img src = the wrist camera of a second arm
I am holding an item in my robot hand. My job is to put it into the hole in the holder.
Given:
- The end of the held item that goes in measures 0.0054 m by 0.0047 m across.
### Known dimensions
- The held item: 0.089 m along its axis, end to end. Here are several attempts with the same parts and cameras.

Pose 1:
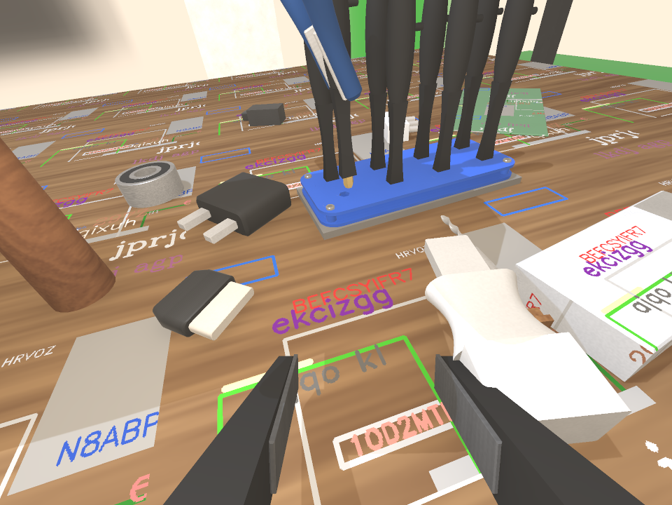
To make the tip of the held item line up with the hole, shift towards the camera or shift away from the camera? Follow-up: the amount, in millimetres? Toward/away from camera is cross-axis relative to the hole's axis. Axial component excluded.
1.1 mm towards
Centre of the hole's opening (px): x=344, y=194

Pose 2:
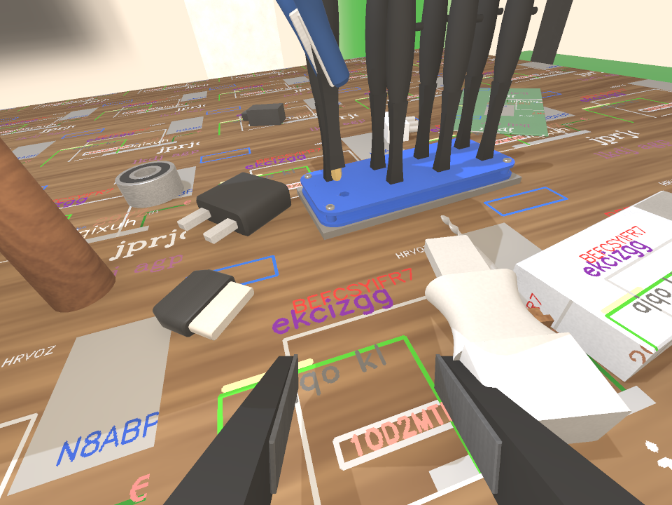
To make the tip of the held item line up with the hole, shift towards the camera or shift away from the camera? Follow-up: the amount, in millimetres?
1.1 mm away
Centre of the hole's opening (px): x=344, y=194

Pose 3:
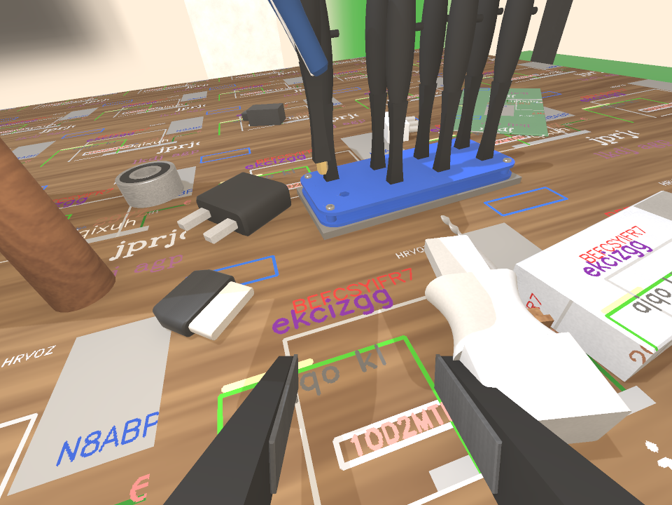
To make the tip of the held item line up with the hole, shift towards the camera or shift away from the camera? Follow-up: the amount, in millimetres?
2.9 mm away
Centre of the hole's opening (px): x=344, y=194

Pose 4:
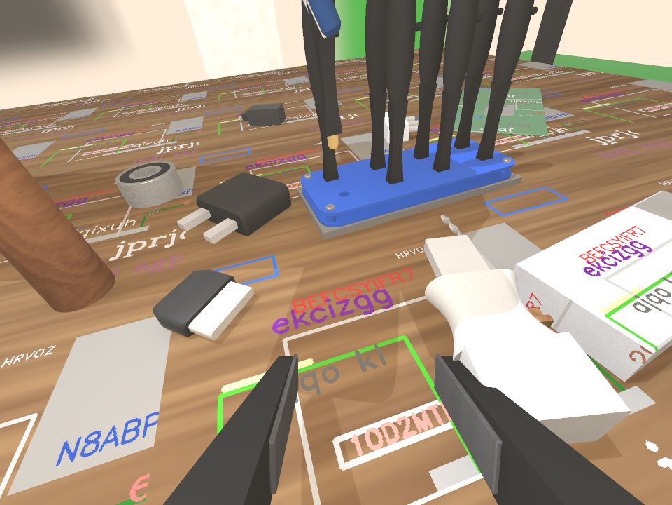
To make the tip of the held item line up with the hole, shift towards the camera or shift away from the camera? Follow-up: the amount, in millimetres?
1.3 mm away
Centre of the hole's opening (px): x=344, y=194
